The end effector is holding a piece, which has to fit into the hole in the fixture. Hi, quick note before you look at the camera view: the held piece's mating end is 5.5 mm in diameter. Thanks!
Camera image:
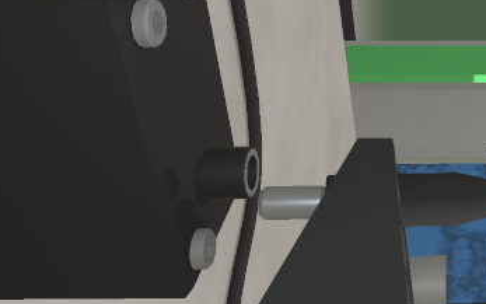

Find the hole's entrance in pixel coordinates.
(252,172)
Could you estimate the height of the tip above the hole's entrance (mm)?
3.1 mm
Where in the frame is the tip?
(260,203)
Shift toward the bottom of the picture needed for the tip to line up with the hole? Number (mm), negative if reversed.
-5.2
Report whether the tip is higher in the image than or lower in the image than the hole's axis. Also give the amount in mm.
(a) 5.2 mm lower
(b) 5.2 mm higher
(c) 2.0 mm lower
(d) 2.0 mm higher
a
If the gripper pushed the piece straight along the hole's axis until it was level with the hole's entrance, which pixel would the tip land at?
(241,203)
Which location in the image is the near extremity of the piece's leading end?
(257,203)
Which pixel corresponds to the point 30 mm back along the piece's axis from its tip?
(440,199)
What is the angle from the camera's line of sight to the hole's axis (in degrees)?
73°
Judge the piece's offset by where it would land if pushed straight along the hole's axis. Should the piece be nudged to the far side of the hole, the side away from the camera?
Yes
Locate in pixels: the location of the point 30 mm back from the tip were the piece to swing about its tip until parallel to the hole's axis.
(441,202)
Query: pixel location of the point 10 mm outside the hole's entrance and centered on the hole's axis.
(309,172)
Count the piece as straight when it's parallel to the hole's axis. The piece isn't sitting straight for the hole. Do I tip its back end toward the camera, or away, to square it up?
Toward
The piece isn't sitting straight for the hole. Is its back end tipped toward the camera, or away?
Away
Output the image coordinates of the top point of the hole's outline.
(253,155)
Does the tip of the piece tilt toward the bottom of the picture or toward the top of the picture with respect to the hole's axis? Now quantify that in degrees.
down, 1°
